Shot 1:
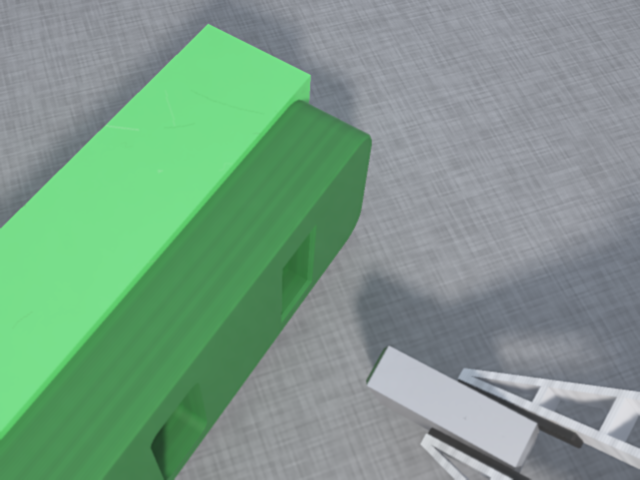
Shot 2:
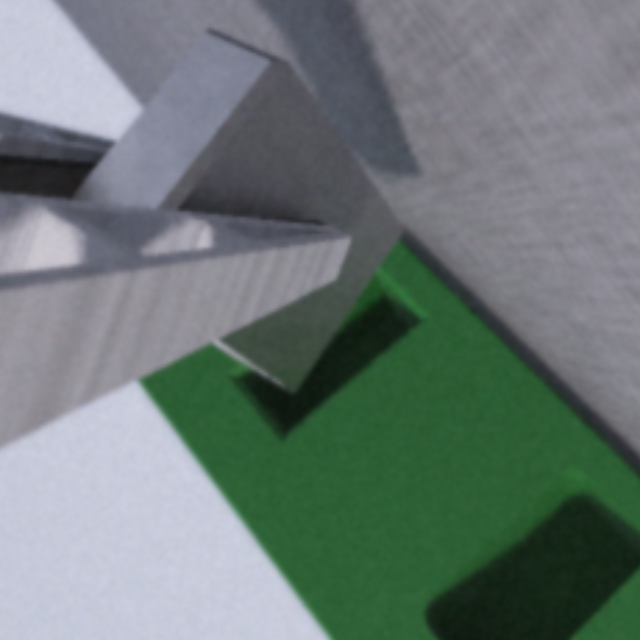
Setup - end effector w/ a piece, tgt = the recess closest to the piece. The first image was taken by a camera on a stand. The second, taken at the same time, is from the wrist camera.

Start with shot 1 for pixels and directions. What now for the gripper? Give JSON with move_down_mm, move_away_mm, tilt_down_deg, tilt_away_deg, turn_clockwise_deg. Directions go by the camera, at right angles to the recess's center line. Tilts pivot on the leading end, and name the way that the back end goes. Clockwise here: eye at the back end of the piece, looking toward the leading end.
{"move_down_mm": -10.8, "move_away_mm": 2.8, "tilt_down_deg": 2, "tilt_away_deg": 6, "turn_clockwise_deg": 16}
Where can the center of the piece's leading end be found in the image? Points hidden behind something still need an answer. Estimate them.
(381, 374)
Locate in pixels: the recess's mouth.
(298, 275)
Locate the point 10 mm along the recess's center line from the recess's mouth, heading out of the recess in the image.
(332, 294)
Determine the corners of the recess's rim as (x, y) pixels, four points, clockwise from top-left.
(314, 228), (310, 282), (283, 318), (284, 268)
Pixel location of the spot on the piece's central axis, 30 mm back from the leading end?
(496, 436)
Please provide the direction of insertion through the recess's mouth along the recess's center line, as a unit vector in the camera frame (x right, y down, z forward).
[-0.85, -0.47, 0.25]
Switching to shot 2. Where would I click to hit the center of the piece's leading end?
(322, 293)
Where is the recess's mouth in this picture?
(329, 345)
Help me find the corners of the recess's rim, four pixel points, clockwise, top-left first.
(235, 374), (371, 265), (420, 316), (282, 432)
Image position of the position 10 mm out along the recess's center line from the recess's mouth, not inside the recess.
(309, 318)
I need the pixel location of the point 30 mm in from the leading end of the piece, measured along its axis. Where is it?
(207, 180)
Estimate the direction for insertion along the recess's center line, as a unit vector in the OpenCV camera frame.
[0.08, 0.51, 0.85]
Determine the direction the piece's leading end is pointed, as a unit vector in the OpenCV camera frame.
[0.16, 0.44, 0.89]
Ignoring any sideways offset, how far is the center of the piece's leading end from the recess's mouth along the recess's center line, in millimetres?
31 mm
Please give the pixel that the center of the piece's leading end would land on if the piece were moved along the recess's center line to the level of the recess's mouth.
(380, 384)
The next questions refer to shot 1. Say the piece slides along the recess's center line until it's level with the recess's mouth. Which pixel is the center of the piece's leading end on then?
(274, 311)
